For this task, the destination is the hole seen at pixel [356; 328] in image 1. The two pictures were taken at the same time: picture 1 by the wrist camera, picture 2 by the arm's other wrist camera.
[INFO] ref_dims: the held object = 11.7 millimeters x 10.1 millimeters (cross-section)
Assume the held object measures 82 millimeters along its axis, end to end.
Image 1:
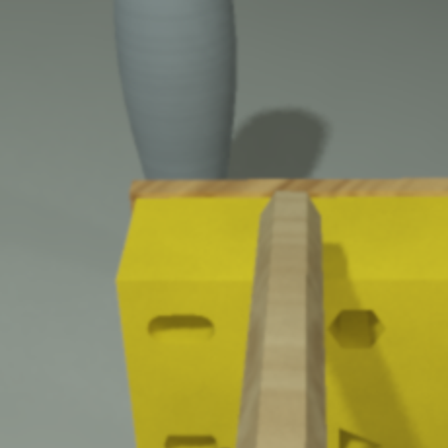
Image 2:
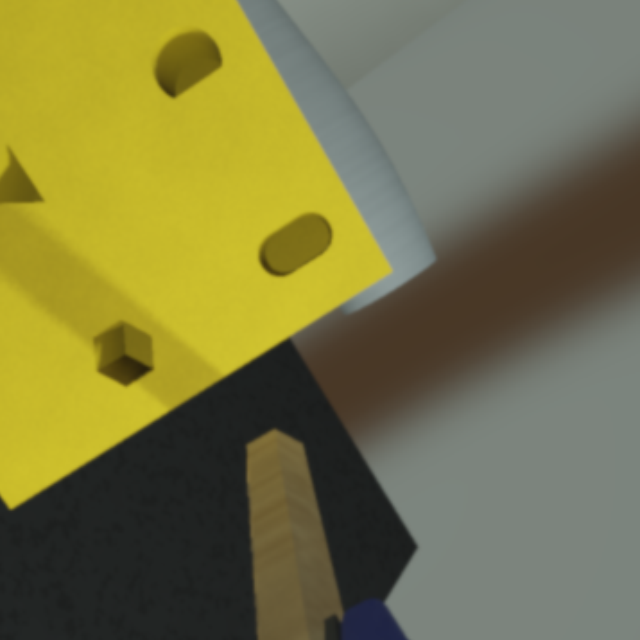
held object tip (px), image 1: (290, 214)
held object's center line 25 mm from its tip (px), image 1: (288, 283)
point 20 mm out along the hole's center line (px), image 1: (362, 403)
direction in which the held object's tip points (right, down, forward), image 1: [0.03, -0.32, 0.95]
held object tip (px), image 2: (274, 458)
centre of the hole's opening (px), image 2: (123, 353)
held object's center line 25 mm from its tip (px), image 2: (283, 514)
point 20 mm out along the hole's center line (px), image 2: (97, 368)
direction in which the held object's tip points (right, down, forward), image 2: [-0.09, -0.36, 0.93]
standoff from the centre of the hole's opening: 1.8 mm
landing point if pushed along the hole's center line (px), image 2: (275, 456)
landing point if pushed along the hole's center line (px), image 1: (290, 208)

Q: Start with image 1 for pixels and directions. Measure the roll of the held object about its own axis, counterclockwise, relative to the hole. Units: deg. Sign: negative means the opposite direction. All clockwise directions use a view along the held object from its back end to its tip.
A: -2

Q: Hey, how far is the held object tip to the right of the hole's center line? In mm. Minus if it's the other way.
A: -12.2

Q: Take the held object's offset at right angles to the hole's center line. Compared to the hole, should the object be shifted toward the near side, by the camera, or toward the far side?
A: Toward the far side, 30.9 mm.

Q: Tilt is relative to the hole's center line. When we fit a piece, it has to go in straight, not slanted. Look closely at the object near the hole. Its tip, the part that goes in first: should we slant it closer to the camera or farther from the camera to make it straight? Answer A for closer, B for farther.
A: A

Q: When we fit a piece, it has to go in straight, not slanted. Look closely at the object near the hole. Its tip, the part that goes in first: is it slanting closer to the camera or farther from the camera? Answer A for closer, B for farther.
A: B
